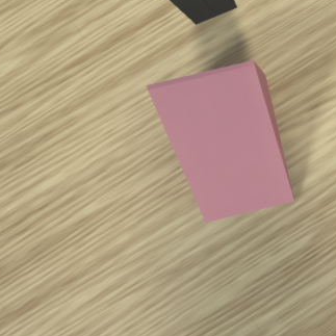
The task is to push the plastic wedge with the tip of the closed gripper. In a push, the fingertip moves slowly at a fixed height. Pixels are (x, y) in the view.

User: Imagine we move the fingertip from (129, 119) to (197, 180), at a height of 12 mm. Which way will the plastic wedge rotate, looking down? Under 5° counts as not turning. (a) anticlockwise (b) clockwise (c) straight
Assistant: a
